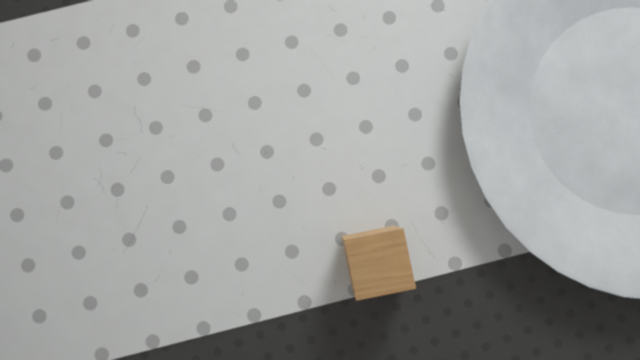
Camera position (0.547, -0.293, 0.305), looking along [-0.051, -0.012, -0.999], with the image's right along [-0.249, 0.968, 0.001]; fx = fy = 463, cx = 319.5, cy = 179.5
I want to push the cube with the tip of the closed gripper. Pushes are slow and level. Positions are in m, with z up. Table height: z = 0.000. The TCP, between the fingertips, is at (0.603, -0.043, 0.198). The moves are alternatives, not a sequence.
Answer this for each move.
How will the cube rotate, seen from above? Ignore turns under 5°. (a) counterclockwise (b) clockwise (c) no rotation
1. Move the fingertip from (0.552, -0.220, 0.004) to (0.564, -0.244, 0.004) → a
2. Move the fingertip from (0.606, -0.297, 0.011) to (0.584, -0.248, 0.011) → a
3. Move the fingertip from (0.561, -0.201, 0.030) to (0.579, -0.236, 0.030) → b
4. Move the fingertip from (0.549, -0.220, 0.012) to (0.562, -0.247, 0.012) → a
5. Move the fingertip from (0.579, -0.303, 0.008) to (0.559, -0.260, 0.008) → b
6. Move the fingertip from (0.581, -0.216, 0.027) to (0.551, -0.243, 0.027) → a
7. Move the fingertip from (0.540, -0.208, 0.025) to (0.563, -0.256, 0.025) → a
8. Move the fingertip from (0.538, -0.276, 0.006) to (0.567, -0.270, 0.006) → a
